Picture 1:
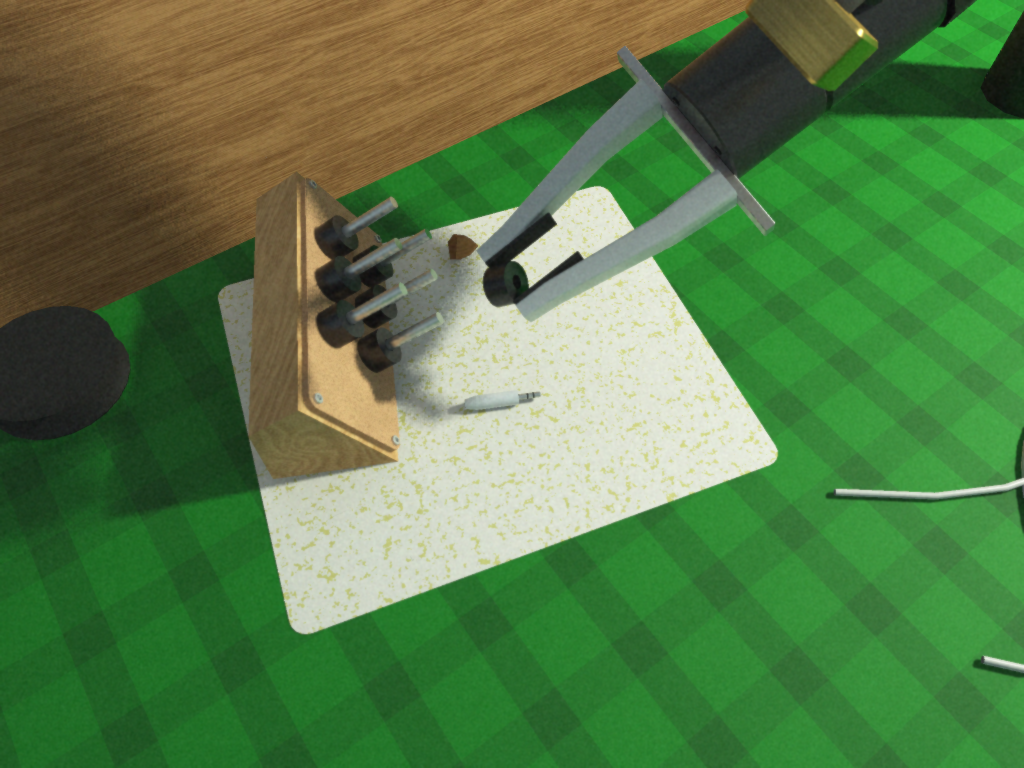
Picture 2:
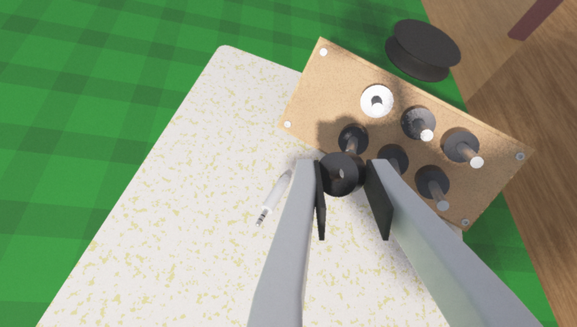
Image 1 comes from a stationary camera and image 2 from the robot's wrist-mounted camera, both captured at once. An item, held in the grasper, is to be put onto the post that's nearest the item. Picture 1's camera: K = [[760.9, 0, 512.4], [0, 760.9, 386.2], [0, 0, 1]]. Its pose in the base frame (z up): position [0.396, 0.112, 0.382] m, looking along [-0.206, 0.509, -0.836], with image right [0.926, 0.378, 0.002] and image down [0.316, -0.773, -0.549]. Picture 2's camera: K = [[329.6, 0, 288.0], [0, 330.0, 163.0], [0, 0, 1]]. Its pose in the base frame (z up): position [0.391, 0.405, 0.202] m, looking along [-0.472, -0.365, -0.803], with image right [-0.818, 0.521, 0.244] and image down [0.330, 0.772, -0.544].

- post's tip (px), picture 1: (440, 317)
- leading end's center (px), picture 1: (495, 287)
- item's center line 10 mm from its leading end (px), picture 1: (509, 283)
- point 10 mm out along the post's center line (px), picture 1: (454, 309)
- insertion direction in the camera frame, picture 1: [-0.84, 0.40, 0.36]
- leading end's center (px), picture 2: (346, 172)
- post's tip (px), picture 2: (350, 154)
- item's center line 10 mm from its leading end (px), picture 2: (339, 174)
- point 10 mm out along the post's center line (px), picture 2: (349, 159)
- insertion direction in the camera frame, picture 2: [0.24, -0.29, 0.93]
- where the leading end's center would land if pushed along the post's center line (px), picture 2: (350, 153)
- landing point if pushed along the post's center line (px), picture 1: (439, 317)
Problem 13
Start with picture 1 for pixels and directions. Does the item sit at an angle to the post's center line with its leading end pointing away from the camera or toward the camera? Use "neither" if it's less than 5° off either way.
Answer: away
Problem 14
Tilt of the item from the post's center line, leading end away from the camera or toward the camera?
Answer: away
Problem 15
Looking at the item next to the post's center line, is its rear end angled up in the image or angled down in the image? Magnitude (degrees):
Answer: 12° down
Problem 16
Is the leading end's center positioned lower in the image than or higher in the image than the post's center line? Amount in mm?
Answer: 0.4 mm higher
